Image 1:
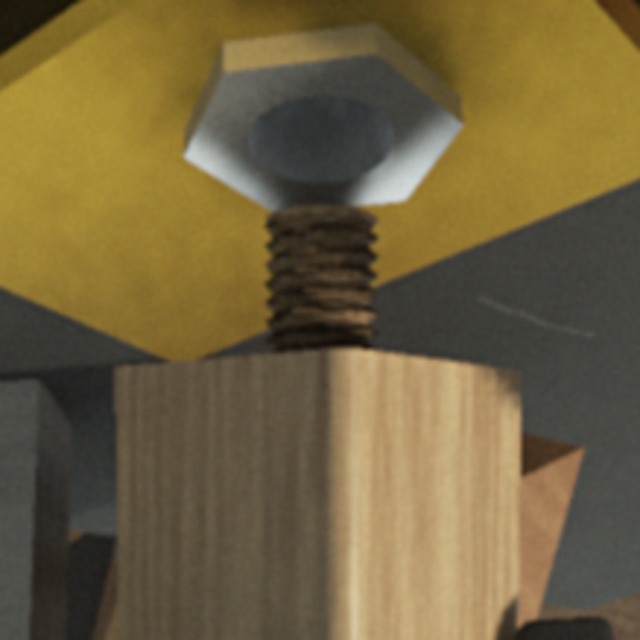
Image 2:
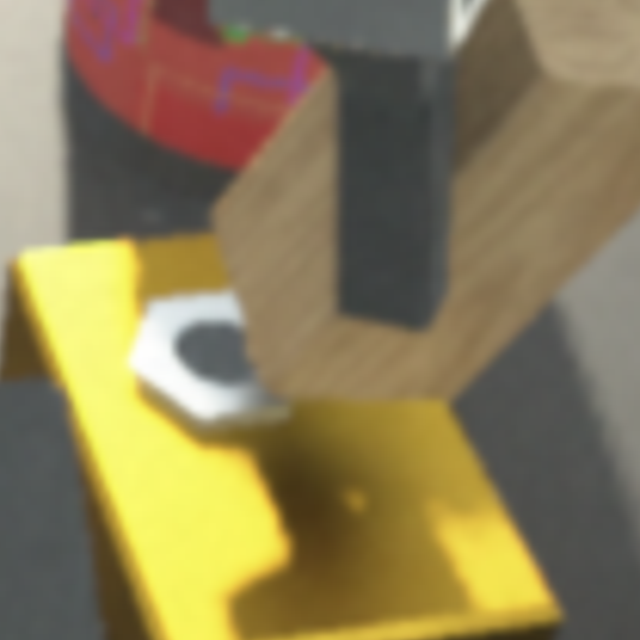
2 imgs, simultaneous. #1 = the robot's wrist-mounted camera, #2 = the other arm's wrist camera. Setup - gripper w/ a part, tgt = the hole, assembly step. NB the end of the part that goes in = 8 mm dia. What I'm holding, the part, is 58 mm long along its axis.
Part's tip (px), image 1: [321, 216]
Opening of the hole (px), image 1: [321, 141]
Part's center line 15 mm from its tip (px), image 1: [321, 437]
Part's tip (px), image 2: [280, 361]
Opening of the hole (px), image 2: [220, 352]
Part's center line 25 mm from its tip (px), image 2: [409, 216]
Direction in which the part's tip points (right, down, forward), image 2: [-0.30, 0.55, 0.77]
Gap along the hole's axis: 1.8 mm
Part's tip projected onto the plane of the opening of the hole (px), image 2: [277, 374]
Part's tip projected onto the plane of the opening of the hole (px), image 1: [321, 193]

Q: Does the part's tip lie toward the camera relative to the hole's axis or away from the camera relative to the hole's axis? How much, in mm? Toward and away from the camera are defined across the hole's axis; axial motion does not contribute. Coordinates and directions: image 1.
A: 6.0 mm away

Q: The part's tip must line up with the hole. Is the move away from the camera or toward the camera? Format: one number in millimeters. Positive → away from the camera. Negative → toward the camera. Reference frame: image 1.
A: -6.0

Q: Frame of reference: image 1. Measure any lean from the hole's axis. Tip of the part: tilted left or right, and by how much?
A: Right by 2°

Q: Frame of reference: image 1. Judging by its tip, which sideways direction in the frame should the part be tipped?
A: Left

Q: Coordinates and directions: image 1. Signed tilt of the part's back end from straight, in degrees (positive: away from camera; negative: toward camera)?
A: +20°
